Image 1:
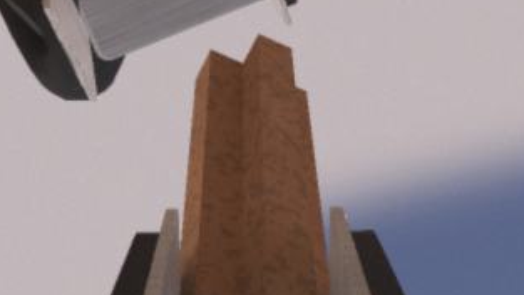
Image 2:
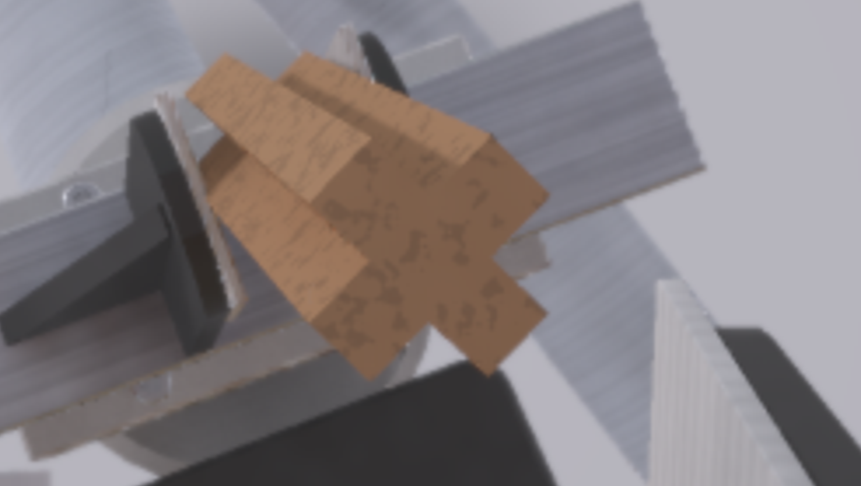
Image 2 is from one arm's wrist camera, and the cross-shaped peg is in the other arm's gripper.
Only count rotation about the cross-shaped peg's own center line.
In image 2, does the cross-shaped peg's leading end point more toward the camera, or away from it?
toward

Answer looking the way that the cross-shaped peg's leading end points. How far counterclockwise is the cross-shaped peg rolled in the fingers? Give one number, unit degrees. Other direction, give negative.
-26
